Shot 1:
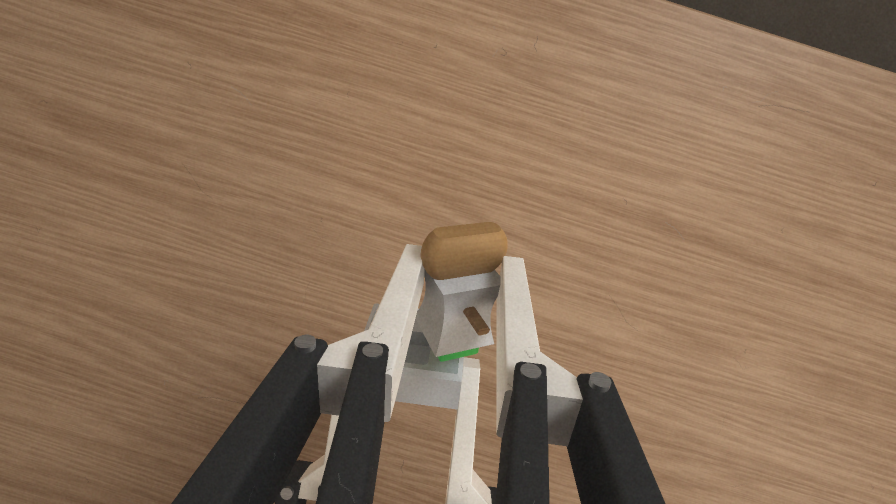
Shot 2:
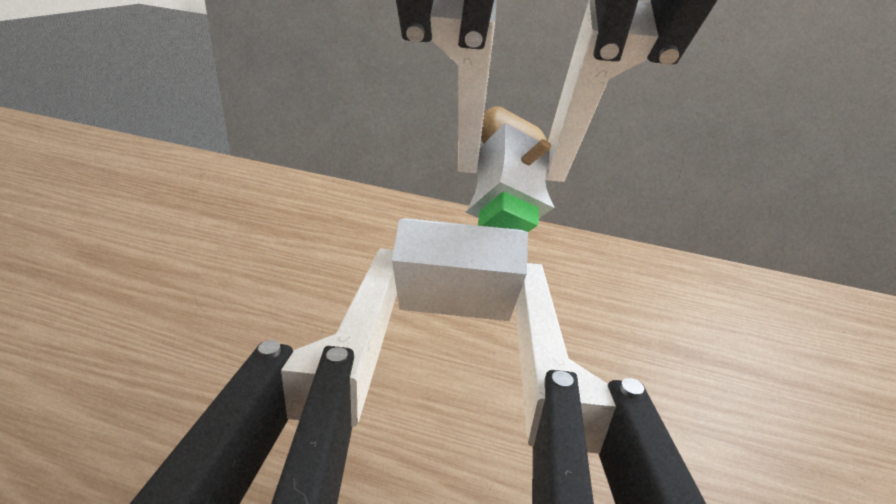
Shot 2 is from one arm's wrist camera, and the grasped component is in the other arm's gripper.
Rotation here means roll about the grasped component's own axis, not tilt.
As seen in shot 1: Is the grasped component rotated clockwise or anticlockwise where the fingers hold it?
anticlockwise
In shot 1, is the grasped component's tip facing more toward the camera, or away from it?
away
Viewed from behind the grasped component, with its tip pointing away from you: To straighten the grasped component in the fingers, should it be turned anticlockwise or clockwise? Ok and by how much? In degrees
clockwise, 28 degrees
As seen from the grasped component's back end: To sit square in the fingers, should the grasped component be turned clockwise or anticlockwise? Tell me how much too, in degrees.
clockwise, 28 degrees
